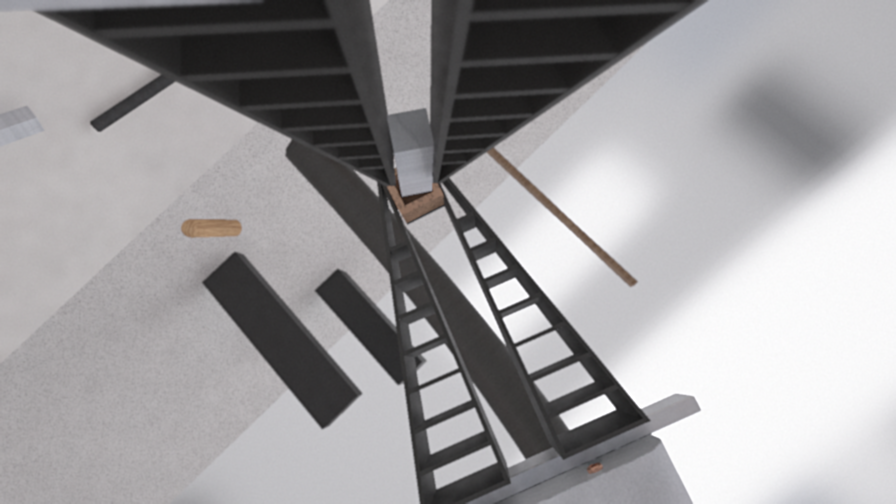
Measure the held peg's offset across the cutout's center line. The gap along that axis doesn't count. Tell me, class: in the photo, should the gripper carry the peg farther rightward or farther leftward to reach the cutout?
It should carry it farther leftward.
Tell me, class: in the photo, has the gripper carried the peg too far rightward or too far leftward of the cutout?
It has carried it too far rightward.
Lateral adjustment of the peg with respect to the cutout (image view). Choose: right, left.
Left
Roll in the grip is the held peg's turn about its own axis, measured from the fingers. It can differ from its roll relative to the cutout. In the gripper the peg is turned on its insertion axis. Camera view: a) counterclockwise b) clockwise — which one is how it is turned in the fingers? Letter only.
a
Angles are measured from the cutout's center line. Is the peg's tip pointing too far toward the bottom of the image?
Yes
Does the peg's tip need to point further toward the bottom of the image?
No
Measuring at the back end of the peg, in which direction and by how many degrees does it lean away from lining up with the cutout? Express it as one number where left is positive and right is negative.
-3.3°
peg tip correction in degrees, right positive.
3.3
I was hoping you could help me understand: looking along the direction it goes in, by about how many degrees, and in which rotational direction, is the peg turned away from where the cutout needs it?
15.1° clockwise
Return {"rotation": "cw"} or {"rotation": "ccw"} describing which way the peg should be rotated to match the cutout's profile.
{"rotation": "ccw"}
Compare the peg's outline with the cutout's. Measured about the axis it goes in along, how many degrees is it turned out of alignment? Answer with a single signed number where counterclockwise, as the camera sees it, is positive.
-15.1 degrees
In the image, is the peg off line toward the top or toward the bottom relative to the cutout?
Toward the top
